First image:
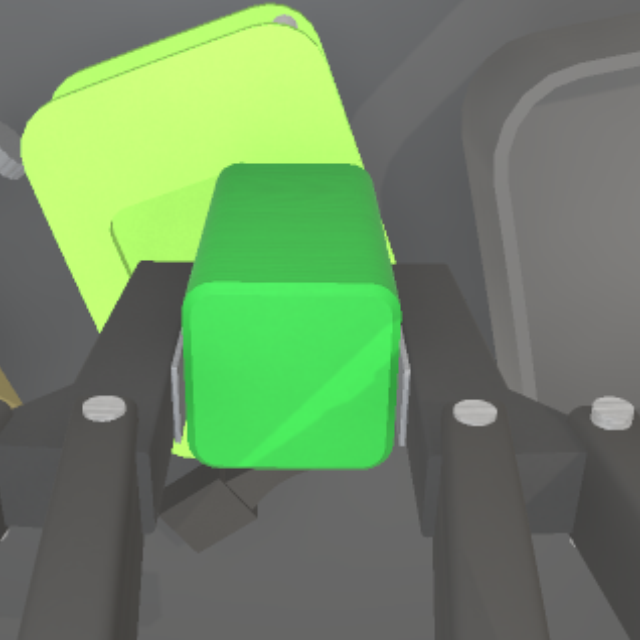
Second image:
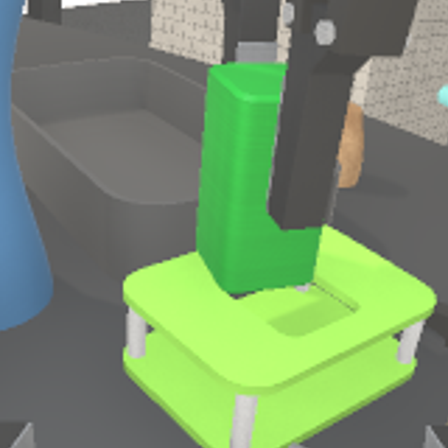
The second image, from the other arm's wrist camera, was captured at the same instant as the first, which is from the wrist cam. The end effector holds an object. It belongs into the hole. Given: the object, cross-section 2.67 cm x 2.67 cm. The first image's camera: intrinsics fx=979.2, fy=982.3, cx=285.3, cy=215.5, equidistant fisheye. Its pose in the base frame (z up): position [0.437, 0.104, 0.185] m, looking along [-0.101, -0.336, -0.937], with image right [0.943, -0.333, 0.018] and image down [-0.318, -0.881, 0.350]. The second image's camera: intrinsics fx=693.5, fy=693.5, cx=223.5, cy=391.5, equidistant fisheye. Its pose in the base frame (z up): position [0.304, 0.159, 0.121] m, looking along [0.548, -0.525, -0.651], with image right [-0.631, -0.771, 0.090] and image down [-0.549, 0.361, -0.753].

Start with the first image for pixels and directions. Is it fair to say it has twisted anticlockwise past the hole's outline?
No

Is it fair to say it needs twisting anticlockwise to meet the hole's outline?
Yes

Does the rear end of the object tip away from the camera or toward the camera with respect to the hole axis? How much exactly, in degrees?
Toward, 1°

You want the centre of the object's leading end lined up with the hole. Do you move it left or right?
Left

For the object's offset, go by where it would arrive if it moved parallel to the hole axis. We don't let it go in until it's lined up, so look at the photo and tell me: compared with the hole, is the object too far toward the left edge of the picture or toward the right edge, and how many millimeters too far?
Toward the right edge, 15.7 mm

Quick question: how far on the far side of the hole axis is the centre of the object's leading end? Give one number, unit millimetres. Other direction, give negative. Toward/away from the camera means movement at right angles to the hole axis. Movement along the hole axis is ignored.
-5.8

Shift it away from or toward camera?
Away

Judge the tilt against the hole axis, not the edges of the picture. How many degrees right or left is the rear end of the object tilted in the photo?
2° left.
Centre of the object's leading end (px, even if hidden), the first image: (294, 235)
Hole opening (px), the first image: (203, 260)
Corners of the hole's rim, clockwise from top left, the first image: (101, 215), (249, 164), (302, 302), (161, 348)
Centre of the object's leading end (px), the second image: (252, 264)
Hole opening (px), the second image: (292, 297)
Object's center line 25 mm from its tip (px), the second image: (263, 182)
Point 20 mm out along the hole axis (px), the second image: (304, 229)
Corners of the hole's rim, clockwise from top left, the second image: (217, 287), (294, 260), (366, 308), (291, 341)
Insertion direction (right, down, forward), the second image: [-0.09, 0.75, 0.65]
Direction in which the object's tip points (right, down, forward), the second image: [-0.08, 0.73, 0.68]
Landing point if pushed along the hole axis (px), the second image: (252, 267)
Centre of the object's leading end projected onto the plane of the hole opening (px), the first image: (294, 233)
